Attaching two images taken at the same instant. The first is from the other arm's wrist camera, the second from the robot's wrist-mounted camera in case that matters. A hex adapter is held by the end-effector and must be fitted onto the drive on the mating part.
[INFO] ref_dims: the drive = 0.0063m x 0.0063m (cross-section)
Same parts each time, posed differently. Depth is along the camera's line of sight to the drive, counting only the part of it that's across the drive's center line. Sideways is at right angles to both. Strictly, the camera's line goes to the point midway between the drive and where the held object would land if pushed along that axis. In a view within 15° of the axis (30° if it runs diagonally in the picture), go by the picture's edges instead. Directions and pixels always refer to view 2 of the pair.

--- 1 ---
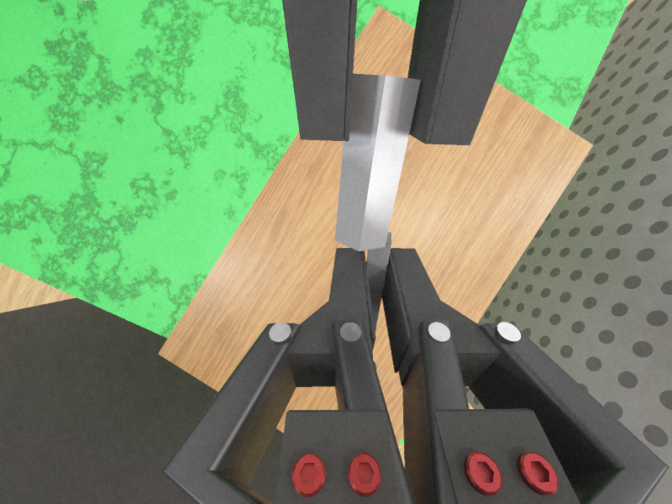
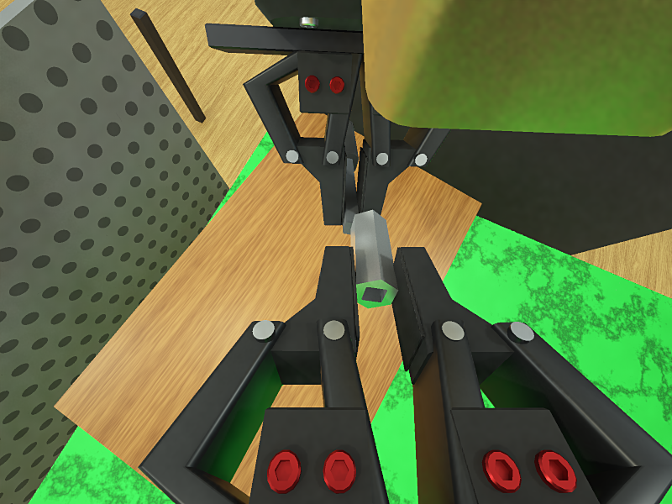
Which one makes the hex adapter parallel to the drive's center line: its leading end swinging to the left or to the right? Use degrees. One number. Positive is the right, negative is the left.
-2
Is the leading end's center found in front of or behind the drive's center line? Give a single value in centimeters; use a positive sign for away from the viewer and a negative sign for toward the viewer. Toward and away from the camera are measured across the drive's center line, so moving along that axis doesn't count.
-0.29
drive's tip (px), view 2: (351, 229)

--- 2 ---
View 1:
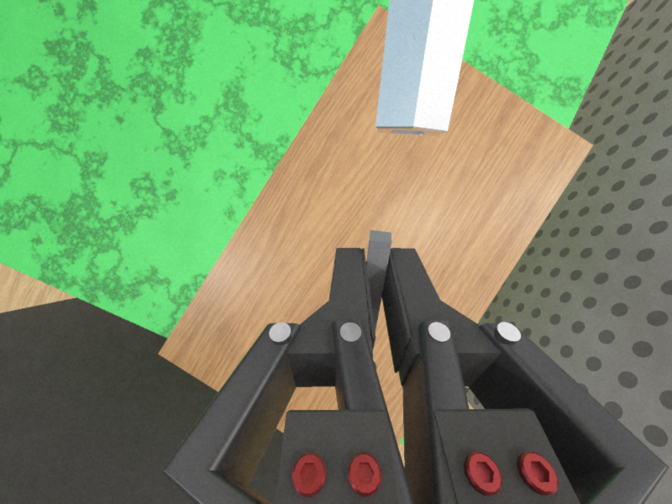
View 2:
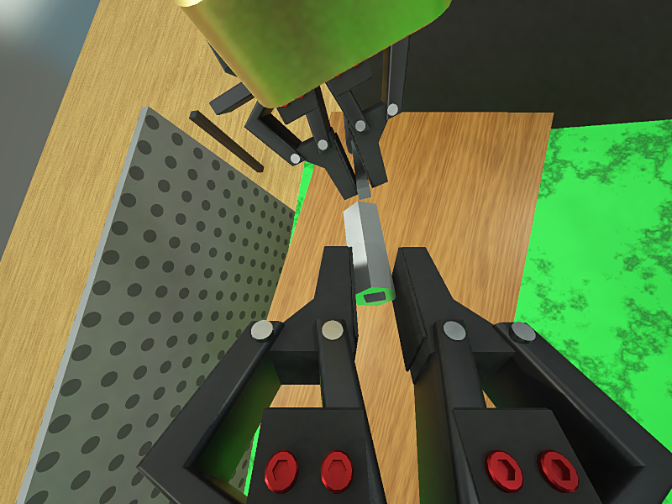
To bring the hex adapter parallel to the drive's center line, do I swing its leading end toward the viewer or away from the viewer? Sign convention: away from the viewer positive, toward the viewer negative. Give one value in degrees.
13
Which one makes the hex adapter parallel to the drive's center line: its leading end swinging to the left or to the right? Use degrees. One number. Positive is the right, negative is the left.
1
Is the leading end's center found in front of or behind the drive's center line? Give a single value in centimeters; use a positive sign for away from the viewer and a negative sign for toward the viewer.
-0.85
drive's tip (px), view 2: (364, 193)

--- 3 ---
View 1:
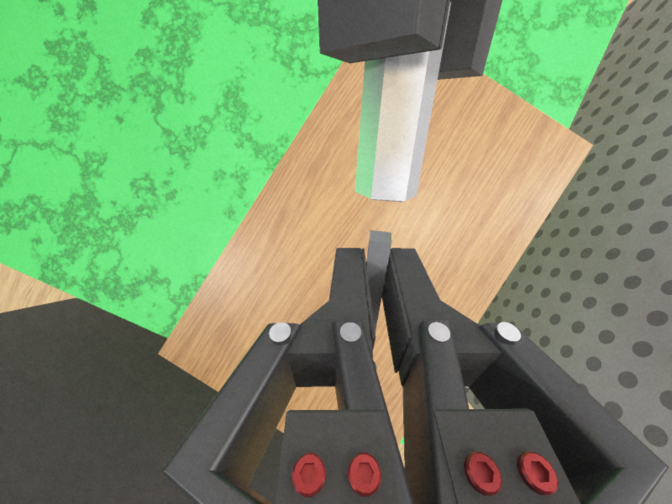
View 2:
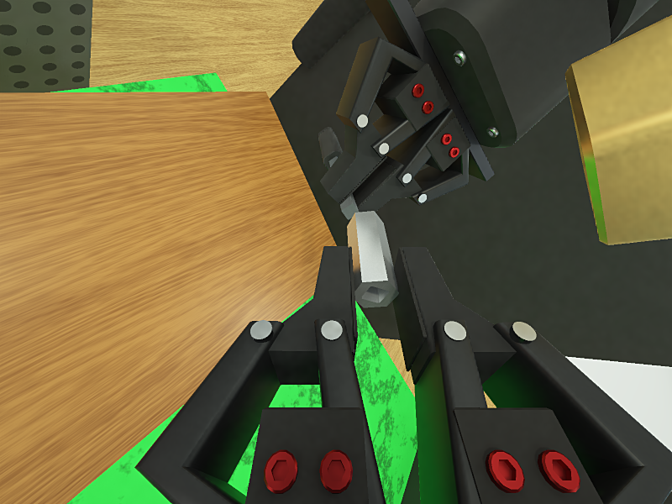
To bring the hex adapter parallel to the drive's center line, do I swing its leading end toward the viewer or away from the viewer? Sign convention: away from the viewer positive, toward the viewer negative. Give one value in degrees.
3
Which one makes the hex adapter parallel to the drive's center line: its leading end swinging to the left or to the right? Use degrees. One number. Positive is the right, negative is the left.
-7
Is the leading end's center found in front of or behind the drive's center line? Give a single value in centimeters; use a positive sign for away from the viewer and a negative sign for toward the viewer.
-0.05
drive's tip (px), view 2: (350, 211)

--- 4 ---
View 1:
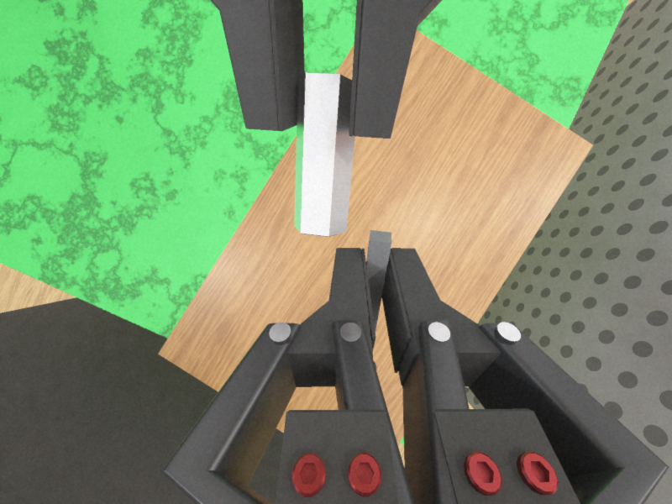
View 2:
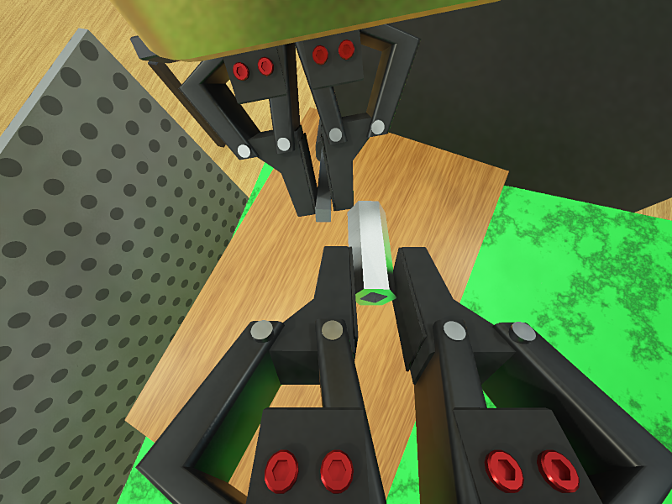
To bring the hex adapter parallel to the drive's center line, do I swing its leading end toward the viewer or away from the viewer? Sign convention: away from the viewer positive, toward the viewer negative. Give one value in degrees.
14
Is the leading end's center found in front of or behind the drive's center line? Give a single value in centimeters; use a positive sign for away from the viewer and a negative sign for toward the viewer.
-0.20
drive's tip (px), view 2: (323, 215)

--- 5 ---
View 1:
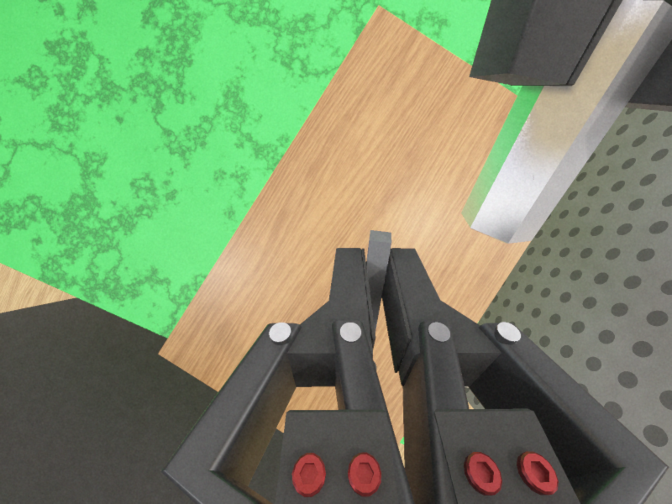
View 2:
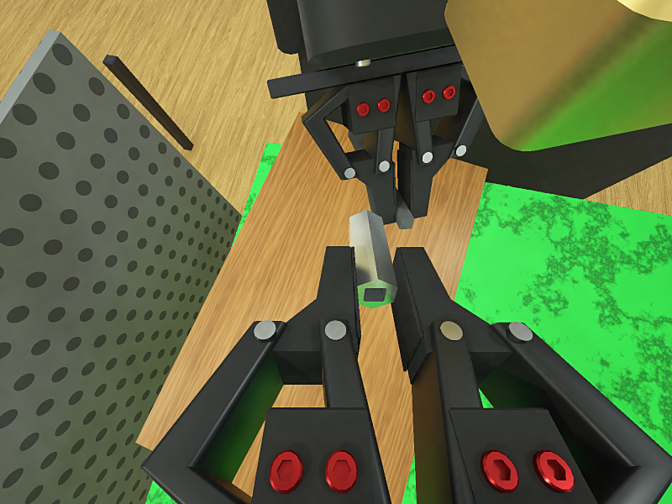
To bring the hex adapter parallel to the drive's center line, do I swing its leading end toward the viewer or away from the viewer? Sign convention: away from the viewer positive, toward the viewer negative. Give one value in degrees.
-4
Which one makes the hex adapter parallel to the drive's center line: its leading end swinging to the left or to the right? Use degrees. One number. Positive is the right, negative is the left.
-6
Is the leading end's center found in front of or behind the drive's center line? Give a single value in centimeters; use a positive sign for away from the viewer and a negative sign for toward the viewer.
-1.98
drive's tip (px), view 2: (406, 223)
